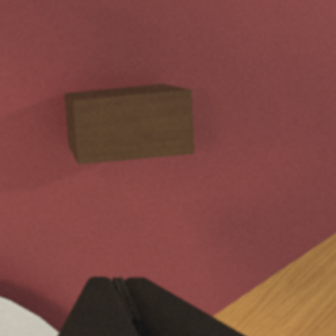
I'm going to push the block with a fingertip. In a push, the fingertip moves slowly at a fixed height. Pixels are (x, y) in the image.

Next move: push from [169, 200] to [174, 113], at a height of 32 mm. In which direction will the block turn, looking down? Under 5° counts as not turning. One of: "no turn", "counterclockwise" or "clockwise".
counterclockwise

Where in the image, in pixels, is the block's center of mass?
[123, 120]
